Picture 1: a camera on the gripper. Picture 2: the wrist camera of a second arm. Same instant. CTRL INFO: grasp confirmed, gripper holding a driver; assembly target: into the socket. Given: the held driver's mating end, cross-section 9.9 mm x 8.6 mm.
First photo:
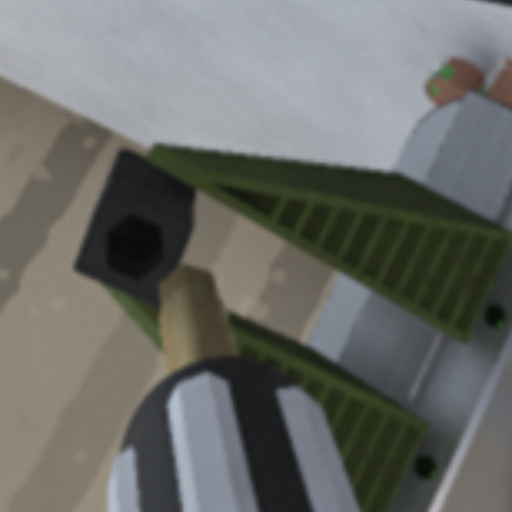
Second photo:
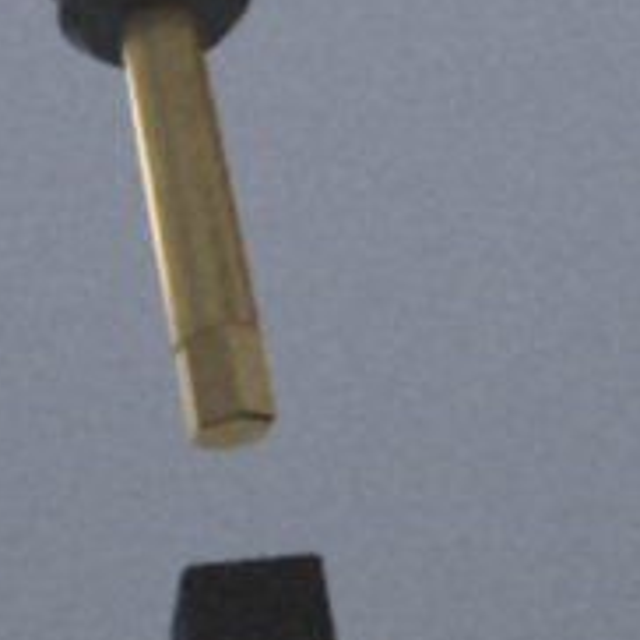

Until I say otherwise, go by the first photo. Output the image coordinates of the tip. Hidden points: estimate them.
[188, 293]
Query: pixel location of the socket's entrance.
[134, 247]
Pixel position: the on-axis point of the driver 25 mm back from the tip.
[202, 360]
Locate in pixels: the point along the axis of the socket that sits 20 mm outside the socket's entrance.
[128, 277]
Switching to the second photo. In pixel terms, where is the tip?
[234, 435]
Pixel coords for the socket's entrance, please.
[244, 592]
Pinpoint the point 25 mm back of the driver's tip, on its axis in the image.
[194, 218]
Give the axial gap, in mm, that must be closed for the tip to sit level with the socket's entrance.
11.8 mm
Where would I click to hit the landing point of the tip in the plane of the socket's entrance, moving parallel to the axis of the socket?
[249, 547]
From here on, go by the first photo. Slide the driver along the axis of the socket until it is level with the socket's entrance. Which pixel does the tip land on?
[188, 274]
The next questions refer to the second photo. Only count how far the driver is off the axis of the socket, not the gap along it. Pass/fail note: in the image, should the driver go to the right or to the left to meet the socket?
To the left
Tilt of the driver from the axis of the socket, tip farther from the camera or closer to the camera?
farther
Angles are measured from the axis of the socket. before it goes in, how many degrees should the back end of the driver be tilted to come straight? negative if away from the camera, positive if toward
-7.7°
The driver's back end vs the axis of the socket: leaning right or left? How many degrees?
2.6 deg left
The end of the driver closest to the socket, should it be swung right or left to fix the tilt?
It should be swung left.
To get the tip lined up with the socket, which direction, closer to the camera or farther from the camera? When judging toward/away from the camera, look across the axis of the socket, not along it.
farther
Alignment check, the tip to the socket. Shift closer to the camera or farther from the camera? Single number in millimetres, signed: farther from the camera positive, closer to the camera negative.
9.9
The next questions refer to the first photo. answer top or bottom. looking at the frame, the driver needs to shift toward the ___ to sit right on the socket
top
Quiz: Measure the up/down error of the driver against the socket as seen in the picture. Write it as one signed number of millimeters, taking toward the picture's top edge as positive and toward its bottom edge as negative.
-4.3 mm
